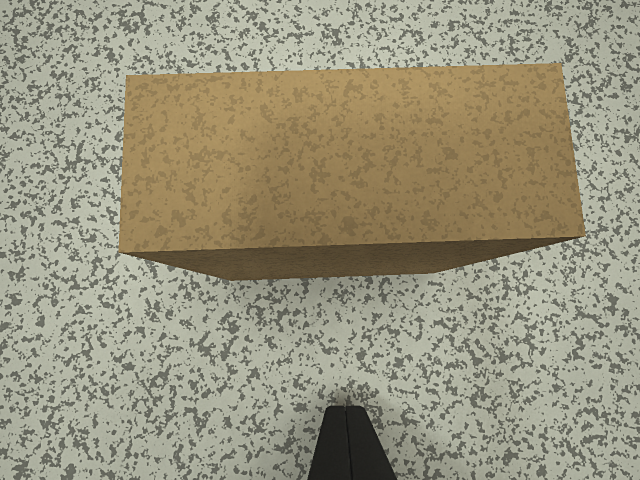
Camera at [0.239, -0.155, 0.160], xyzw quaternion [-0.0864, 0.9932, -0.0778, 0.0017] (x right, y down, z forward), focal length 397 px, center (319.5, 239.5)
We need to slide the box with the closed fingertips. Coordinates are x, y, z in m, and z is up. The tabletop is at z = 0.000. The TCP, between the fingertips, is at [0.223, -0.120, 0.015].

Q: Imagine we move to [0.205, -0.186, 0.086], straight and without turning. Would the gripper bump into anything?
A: Yes

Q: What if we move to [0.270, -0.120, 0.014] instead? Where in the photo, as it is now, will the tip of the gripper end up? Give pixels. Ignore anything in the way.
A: [213, 386]
